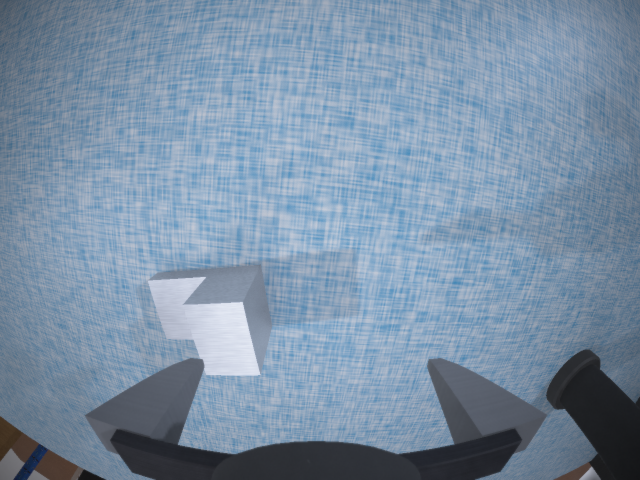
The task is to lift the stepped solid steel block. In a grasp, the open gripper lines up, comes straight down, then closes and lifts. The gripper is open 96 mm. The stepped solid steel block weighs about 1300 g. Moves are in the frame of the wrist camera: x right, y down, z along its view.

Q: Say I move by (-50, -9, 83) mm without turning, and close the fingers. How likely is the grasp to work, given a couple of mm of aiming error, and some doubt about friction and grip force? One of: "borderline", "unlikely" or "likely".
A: likely

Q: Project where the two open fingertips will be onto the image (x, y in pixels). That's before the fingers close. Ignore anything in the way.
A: (182, 299) and (314, 304)
